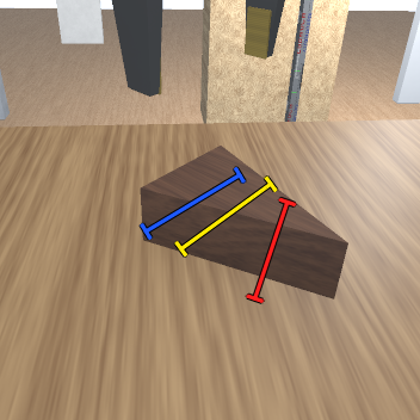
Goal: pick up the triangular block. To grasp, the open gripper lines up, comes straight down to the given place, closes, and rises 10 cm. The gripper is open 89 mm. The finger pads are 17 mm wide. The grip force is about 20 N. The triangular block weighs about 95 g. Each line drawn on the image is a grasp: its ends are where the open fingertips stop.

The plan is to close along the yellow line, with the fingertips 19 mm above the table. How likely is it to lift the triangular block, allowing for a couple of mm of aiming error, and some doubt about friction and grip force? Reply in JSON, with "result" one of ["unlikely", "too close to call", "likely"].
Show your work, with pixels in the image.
Open fingertips: (181, 248) and (270, 183)
Way in: clear.
The fingers overlap it by 20 mm from their tips.
Width at the pads: 53 mm
Once gripped, the pads press on it about 20° from head-on.
Weight: about 95 g
Center of mass: (227, 213), 1 mm horizontally from the middle of where it's gripped
The pads can hold that.
Answer: {"result": "likely"}
